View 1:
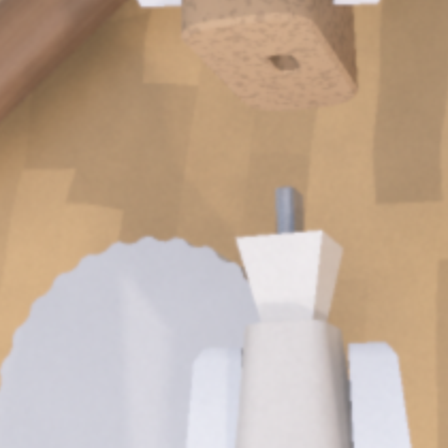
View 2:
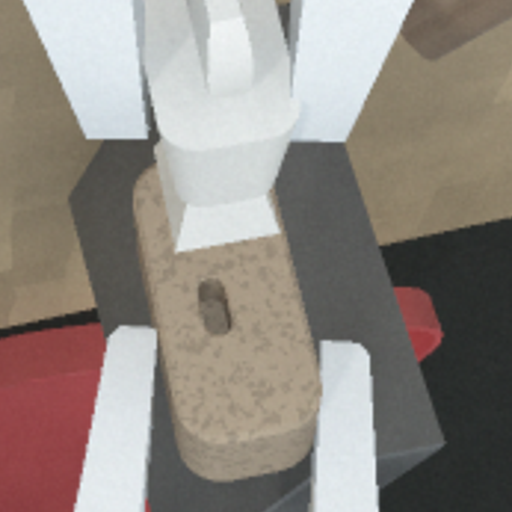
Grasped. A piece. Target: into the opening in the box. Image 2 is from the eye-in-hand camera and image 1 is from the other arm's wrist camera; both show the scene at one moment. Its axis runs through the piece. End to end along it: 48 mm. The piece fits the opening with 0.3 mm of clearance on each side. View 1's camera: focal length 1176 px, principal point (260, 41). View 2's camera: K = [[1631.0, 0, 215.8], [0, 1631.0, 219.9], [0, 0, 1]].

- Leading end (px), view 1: (289, 192)
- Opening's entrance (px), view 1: (284, 64)
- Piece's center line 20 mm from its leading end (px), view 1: (294, 340)
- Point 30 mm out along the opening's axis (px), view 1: (292, 279)
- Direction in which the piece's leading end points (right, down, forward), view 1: [-0.03, -0.93, 0.35]
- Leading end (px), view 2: (216, 218)
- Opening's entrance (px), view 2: (214, 305)
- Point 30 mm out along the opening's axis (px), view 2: (214, 195)
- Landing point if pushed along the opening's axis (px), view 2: (215, 279)
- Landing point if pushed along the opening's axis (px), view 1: (284, 72)

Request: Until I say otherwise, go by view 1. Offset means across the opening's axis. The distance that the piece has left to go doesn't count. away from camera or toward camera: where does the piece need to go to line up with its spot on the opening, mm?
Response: toward camera, 3.4 mm

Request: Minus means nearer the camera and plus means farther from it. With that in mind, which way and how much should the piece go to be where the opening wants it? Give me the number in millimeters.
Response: -3.4 mm

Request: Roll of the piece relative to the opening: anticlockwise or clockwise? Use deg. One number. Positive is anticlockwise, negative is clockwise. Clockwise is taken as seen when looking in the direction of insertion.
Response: 0

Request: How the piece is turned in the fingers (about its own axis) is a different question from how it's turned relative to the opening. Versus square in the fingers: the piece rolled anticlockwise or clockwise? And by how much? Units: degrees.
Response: 12° anticlockwise

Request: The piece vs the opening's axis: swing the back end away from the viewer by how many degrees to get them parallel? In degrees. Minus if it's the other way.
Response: 0

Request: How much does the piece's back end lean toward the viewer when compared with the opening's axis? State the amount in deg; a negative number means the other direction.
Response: 0
